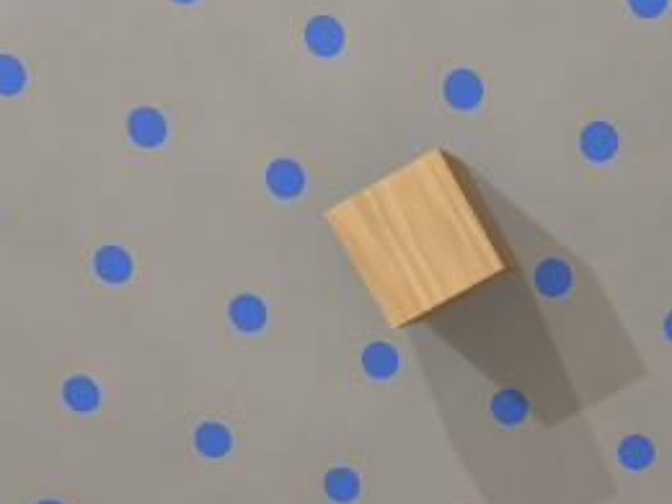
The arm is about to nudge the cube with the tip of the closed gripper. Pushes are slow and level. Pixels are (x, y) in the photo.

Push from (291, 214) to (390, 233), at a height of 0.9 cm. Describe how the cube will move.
It slides, and turns clockwise by about 10° (seen from above).
